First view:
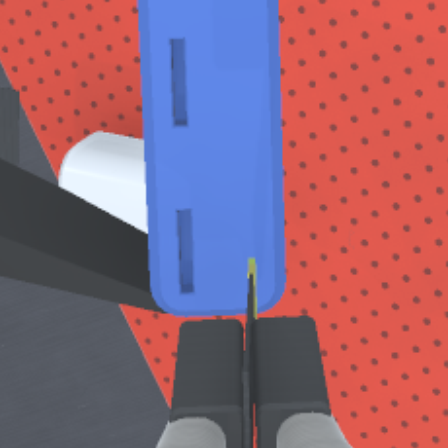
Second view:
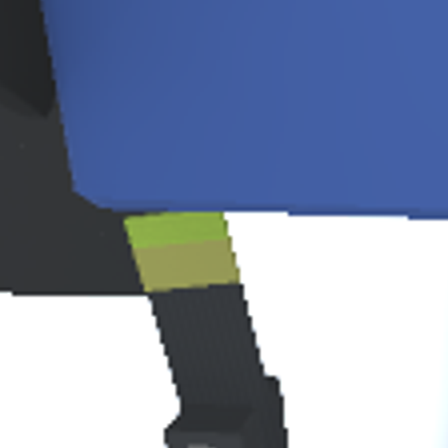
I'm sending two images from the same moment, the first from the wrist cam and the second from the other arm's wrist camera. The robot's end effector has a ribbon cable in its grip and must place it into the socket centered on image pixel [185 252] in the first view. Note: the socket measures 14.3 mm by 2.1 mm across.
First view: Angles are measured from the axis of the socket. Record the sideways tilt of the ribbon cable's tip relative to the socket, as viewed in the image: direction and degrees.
Right, 2°
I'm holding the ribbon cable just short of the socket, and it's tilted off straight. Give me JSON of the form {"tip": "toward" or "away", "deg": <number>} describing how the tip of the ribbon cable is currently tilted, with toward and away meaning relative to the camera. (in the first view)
{"tip": "away", "deg": 8}
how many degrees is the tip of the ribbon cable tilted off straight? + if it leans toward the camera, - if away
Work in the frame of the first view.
-8°
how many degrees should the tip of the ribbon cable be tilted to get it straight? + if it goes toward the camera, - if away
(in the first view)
+8°
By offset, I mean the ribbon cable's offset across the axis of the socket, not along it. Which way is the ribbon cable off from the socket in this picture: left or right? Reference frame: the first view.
right
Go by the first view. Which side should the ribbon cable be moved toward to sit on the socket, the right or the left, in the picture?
left
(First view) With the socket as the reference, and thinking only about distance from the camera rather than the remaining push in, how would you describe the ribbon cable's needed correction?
Closer to the camera
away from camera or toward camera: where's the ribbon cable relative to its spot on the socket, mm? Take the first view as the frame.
away from camera, 5.5 mm
